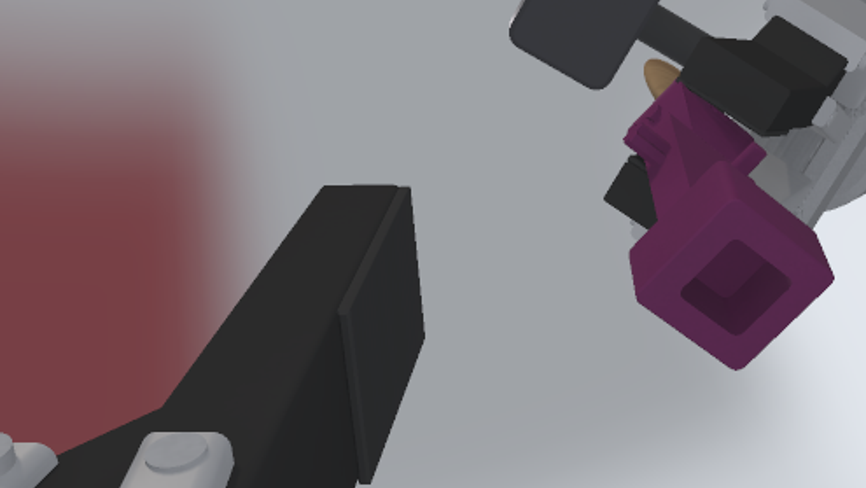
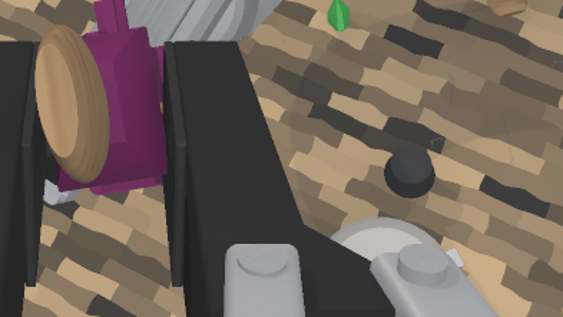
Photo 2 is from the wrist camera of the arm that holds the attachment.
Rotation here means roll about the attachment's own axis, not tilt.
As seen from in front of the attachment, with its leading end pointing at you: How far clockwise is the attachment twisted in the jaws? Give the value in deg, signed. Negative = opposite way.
9
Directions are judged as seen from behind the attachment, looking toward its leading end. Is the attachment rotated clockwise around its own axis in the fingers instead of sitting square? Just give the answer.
no
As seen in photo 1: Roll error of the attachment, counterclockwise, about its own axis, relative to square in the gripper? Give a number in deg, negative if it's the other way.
-9
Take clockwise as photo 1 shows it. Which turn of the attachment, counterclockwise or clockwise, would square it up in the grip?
counterclockwise
